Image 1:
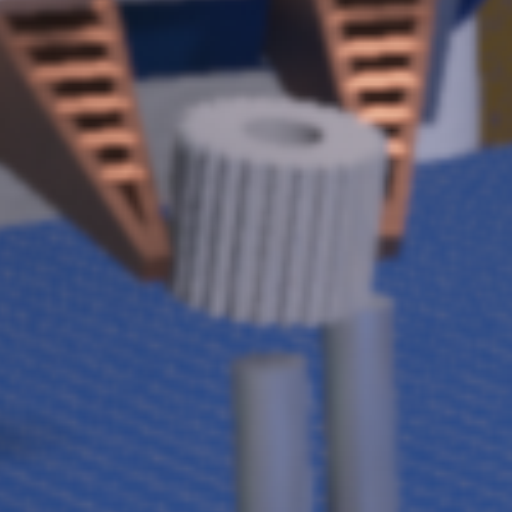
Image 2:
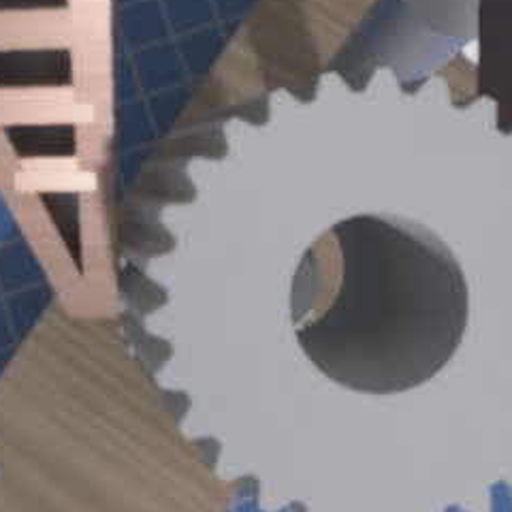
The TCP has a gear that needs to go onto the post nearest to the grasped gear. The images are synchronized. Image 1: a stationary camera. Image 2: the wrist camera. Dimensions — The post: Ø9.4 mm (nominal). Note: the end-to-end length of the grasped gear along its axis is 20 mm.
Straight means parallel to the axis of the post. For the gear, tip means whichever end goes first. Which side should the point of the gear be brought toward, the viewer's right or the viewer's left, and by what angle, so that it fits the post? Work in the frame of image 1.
The viewer's right, 8°

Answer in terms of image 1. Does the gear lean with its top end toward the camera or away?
toward

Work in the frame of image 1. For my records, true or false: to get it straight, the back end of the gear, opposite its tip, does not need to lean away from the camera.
False

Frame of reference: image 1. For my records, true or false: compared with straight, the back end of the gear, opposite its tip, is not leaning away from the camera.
True
